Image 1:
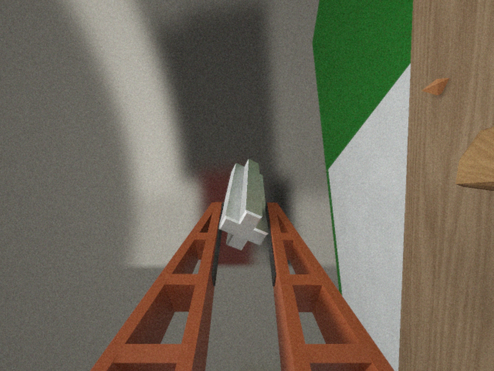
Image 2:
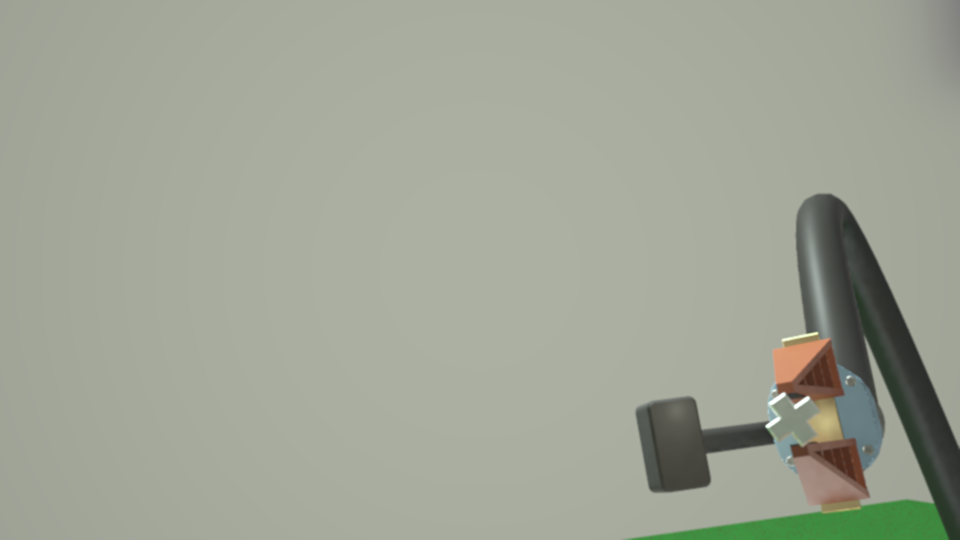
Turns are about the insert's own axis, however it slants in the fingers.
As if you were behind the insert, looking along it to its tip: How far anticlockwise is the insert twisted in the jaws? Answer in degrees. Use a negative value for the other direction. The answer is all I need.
-25
